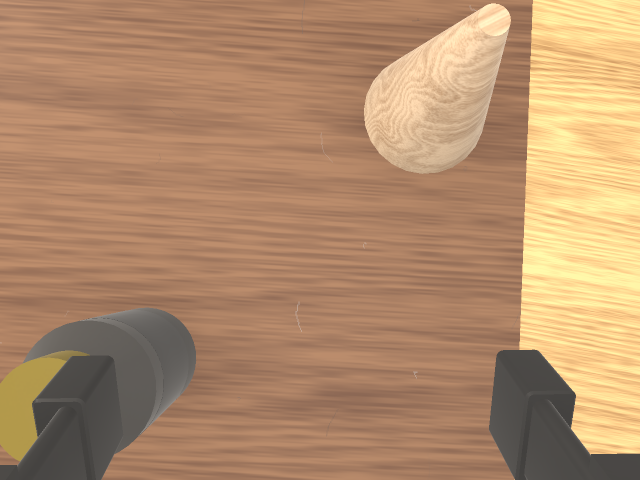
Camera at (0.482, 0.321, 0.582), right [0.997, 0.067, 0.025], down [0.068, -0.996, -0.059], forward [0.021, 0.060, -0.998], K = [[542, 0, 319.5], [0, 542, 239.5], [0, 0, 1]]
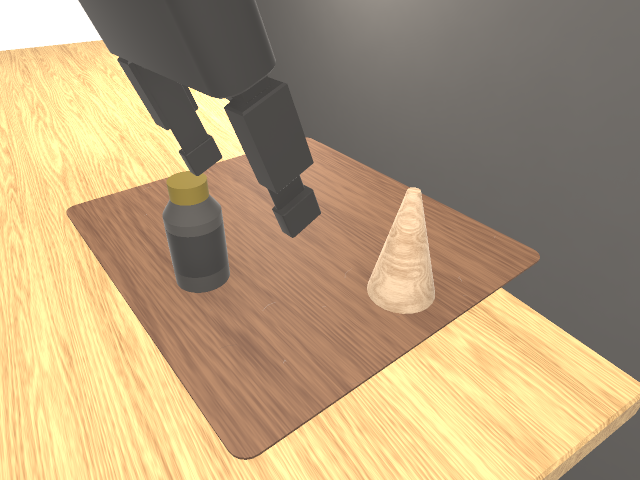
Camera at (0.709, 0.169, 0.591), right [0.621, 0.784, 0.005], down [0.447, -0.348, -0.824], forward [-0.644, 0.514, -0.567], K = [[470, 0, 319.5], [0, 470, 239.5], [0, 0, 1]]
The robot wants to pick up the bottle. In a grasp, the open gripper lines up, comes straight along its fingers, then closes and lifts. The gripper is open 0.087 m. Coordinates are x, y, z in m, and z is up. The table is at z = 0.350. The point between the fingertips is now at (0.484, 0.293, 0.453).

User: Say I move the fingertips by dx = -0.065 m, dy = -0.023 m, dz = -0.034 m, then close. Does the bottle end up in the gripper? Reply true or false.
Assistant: true

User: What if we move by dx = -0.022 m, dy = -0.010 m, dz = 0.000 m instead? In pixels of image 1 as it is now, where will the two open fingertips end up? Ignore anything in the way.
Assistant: (17, 435) and (395, 429)

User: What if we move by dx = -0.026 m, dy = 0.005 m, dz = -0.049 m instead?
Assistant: (93, 341) and (362, 338)

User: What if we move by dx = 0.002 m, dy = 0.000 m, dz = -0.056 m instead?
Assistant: (183, 359) and (441, 355)

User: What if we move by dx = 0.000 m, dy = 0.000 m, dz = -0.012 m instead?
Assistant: (135, 386) and (476, 381)

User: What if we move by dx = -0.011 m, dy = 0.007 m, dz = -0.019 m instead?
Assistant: (104, 352) and (429, 348)

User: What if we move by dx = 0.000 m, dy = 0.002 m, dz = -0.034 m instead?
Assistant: (159, 364) and (453, 360)
